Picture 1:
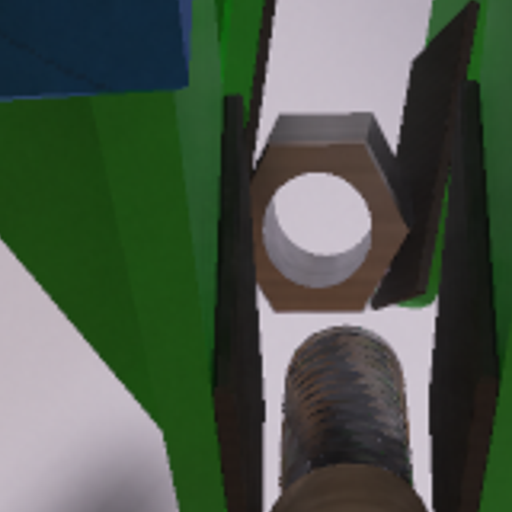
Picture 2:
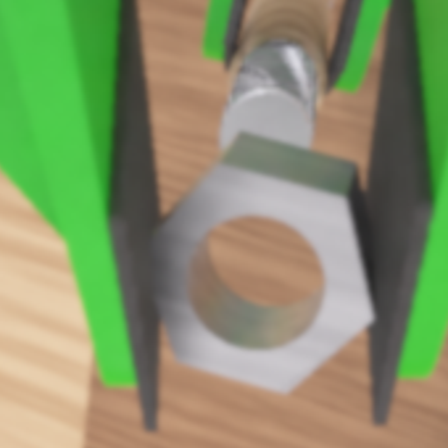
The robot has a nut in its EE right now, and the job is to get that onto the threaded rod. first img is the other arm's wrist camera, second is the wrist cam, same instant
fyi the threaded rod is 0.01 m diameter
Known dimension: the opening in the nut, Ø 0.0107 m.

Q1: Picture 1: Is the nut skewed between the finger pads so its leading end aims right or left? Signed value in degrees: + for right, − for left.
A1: -10
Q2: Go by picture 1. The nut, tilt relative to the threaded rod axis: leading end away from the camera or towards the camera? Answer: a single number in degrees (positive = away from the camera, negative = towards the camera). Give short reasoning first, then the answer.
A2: Leading end at [317, 231]
10 mm back along its center line: [327, 195]
If it were straight, that would be at [317, 193]
The difference has a component of 2.4 px away from the camera
At about 10.34 px/mm, that's 2.4 / 10.34 = 0.2 mm
Its tail end leans asin(0.2 / 10) = 1° that way, so its leading end points towards the camera
Answer: -1
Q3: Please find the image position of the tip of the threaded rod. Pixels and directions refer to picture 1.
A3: [343, 381]
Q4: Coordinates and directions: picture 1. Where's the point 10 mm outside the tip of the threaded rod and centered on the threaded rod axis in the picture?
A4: [342, 327]
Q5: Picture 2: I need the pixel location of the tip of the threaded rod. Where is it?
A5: [265, 139]
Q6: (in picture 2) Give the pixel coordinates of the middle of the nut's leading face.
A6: [272, 244]
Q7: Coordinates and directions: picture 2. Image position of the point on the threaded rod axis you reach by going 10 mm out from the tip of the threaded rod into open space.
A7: [259, 170]
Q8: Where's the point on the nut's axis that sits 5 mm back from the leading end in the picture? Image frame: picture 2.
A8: [262, 267]
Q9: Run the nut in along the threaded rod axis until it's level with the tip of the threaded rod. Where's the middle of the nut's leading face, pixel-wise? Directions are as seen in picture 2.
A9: [288, 137]
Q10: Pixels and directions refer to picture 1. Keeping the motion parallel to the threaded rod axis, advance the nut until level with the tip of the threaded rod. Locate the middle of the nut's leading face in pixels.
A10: [315, 373]
